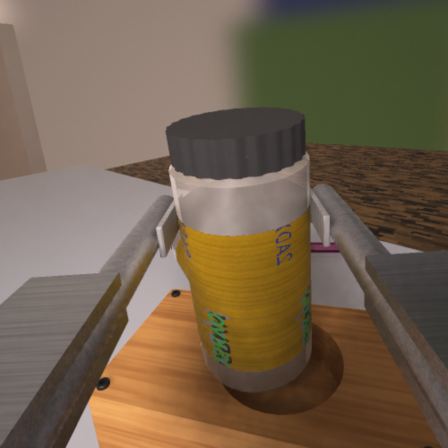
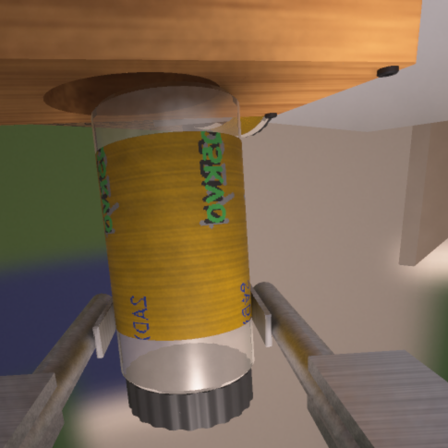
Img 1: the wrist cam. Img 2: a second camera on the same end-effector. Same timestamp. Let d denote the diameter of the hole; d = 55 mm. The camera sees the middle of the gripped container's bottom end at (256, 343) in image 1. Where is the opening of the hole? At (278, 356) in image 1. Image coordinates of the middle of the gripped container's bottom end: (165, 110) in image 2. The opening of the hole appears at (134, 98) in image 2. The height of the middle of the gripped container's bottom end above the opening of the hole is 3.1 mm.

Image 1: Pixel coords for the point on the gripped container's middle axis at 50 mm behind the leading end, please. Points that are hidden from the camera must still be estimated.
(247, 250)
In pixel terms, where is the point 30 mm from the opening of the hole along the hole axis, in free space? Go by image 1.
(275, 296)
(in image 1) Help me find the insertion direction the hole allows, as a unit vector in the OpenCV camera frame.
[0.08, 0.96, 0.25]
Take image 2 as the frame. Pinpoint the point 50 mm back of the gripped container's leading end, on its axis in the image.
(178, 257)
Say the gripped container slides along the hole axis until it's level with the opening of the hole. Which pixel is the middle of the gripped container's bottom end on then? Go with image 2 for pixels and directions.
(164, 99)
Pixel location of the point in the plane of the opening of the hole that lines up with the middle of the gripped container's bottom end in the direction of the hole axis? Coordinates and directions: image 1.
(257, 348)
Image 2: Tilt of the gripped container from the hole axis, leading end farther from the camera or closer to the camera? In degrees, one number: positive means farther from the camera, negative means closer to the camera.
7
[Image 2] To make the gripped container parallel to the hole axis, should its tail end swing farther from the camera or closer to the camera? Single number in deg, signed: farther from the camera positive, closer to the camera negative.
7
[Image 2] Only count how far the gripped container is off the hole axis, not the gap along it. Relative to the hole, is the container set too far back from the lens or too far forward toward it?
Too far back from the lens, 4.5 mm.
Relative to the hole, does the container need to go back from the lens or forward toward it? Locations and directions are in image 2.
Forward toward the lens, 4.5 mm.
